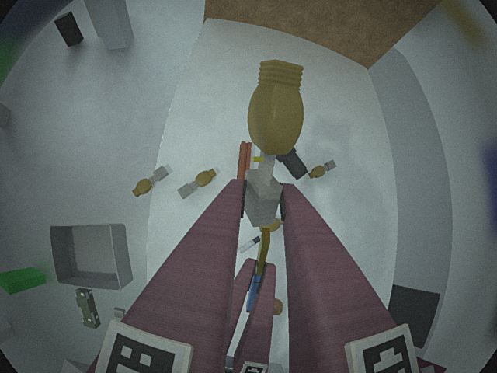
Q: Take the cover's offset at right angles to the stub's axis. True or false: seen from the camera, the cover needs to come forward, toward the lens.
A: True

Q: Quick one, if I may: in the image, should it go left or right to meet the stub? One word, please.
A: right

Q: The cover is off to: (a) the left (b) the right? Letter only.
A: a

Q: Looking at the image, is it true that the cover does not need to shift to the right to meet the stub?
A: No

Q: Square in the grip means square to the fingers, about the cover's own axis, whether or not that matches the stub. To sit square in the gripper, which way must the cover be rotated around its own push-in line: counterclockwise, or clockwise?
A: It must be rotated clockwise, by 22 degrees.

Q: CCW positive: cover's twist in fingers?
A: +22°

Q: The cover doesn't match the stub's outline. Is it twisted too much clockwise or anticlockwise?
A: anticlockwise

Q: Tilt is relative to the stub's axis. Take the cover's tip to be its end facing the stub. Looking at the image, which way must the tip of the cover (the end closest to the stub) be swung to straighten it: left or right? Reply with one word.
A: right

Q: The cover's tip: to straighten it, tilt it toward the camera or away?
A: Away, by 3°.

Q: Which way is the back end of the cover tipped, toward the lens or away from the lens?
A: Away from the lens
